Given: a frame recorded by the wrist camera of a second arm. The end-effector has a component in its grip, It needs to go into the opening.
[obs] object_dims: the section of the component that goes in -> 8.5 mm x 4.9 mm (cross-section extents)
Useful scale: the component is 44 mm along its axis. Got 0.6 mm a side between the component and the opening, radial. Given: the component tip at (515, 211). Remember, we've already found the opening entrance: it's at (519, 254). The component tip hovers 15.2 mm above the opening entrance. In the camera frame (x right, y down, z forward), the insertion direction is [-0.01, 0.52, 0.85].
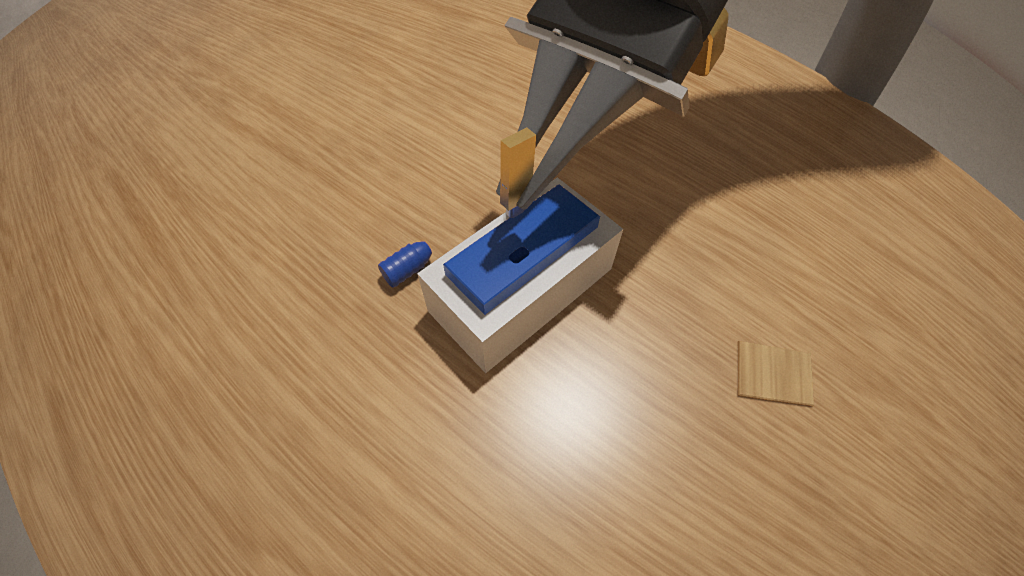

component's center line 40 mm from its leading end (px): (518, 144)
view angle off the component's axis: 41°
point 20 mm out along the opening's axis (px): (520, 227)
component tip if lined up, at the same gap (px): (519, 234)
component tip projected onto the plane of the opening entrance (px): (514, 232)
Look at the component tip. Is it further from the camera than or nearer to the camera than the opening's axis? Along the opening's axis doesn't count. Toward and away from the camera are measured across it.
further
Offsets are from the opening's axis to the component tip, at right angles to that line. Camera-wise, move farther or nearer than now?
Nearer
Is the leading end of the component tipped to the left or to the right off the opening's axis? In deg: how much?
left, 1°
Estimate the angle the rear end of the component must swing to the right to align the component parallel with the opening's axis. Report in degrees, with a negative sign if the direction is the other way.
-1
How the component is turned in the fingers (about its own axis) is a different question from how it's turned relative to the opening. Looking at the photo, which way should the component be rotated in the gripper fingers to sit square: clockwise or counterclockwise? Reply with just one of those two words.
counterclockwise
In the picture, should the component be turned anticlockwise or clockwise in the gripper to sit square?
anticlockwise
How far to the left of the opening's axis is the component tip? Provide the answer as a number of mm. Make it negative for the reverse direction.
+2.3
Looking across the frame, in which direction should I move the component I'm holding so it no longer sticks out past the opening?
To the right.
